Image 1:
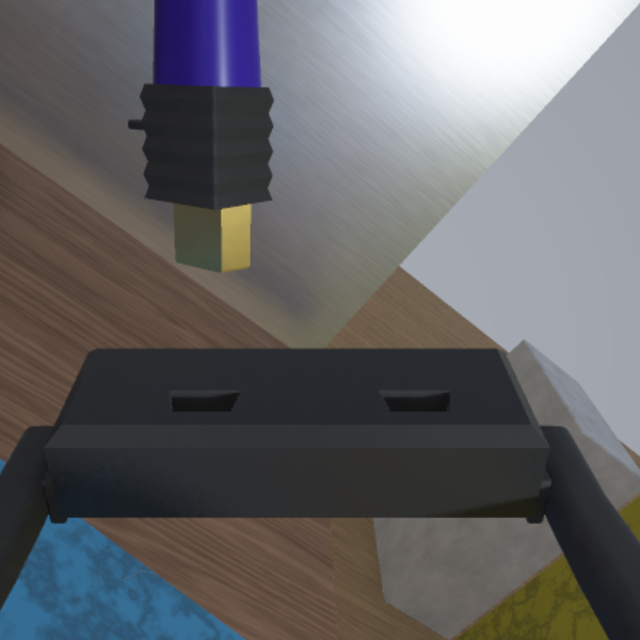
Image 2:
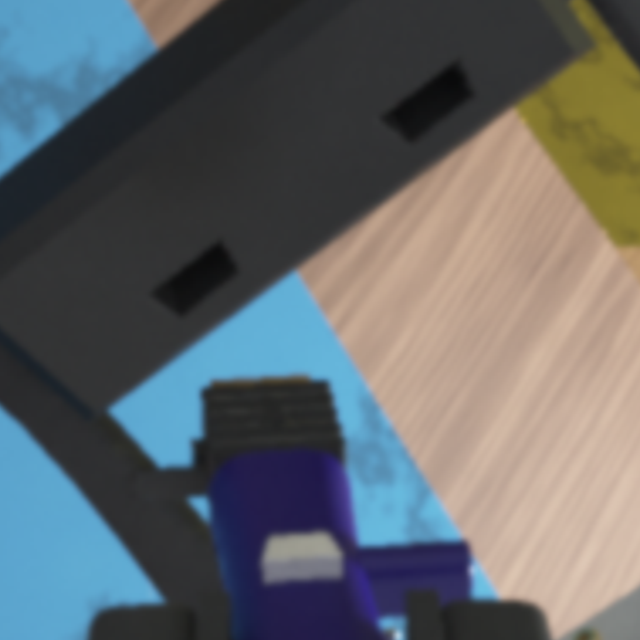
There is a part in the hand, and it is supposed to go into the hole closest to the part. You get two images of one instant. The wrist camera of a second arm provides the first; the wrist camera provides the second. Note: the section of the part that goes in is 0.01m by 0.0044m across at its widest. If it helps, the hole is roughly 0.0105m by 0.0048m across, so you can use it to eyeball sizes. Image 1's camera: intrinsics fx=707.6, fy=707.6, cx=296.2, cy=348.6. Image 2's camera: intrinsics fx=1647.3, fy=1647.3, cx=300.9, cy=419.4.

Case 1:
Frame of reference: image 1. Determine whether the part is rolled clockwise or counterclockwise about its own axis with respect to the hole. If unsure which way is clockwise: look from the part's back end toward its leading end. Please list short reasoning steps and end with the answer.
Across its leading end, its midline runs from (184, 259) to (236, 271)
Matched to the hole, that would run from (174, 264) to (245, 265)
So it's rolled about 37° clockwise
=> clockwise

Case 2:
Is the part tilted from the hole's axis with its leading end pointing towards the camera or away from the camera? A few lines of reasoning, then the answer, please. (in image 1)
If it were straight, the part would be seen about 65° from end-on
It's seen about 76° from end-on
Its back end leans 76 - 65 = 11° away from the camera, so its leading end points towards the camera
=> towards

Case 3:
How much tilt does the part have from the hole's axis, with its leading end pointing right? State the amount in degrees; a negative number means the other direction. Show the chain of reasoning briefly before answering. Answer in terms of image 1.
Leading end at (209, 265)
20 mm back along its center line: (207, 101)
If it were straight, that would be at (198, 105)
The difference has a component of 9.8 px right
At about 8.6 px/mm, that's 9.8 / 8.6 = 1.1 mm
Its back end leans asin(1.1 / 20) = 3° that way, so its leading end points left
=> -3

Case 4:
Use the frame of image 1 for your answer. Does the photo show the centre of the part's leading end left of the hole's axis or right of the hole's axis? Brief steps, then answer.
Leading end at (209, 265), hole at (203, 400)
Gap along the axis ≈ 22.8 mm
Pushed straight in, it lands at (220, 407)
Its miss has a component of 16.1 px right
Scale that way ≈ 6.84 px/mm
Offset = 16.1 / 6.84 = 2.4 mm
=> right

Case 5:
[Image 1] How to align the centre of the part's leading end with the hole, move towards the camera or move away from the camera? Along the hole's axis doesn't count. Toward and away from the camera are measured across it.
away

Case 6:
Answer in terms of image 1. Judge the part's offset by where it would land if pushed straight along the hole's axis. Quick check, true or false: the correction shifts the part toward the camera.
False
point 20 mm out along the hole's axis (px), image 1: (192, 279)
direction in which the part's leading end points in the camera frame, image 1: [-0.03, 0.93, 0.35]
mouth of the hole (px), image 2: (196, 281)
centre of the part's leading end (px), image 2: (259, 395)
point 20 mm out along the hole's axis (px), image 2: (225, 385)
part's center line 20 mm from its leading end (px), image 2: (278, 493)
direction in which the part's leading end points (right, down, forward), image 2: [-0.10, -0.45, 0.89]
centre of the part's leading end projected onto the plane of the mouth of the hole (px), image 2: (223, 276)
